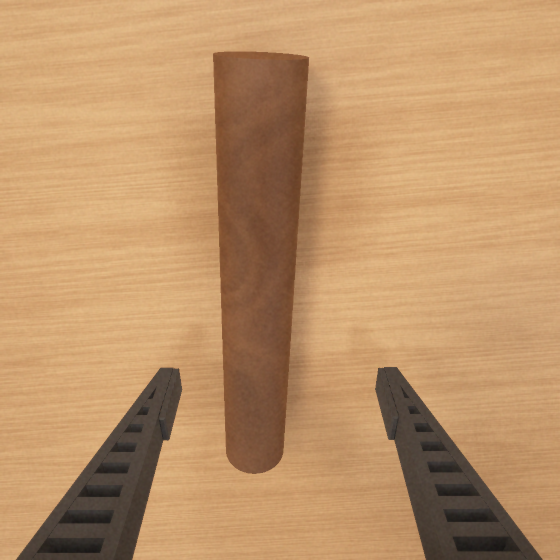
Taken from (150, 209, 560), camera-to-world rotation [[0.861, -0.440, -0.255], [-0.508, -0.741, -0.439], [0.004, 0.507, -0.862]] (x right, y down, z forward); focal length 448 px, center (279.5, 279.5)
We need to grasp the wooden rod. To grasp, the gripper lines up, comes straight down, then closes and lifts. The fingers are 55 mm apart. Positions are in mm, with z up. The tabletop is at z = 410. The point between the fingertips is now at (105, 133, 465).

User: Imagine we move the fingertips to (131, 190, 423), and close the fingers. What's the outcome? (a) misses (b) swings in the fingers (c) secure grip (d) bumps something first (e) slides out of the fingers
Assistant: c
